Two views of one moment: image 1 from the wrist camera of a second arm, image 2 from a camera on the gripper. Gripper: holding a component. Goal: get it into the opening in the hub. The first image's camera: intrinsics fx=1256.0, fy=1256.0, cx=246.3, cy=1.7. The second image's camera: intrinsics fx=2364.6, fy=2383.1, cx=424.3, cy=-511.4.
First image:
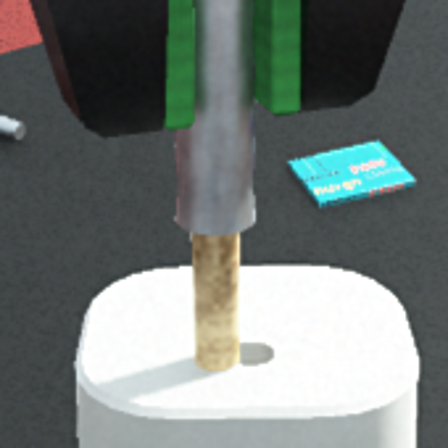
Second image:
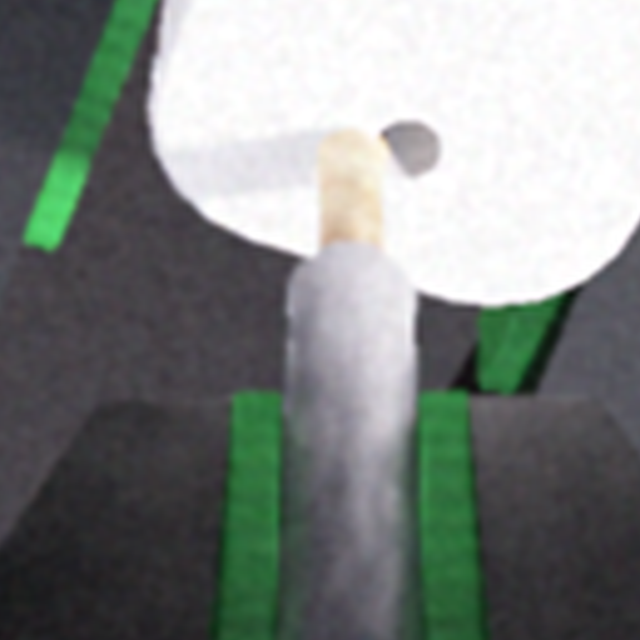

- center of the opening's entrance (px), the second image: (408, 149)
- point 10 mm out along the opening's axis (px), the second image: (412, 268)
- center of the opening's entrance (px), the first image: (251, 353)

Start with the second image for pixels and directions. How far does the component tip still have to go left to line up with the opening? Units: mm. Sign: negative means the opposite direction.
-3

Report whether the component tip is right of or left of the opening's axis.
left
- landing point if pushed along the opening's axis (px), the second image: (351, 153)
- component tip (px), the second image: (351, 155)
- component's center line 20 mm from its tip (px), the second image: (350, 416)
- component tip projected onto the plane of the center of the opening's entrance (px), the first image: (216, 361)
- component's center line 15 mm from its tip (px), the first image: (215, 176)
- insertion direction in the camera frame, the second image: [-0.03, -0.29, 0.96]
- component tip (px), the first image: (216, 359)

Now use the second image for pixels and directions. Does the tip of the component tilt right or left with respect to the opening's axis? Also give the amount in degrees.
0°

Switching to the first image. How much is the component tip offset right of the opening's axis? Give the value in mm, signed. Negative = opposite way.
-3

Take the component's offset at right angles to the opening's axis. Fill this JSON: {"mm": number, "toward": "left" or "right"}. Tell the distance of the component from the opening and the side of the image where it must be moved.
{"mm": 3, "toward": "right"}
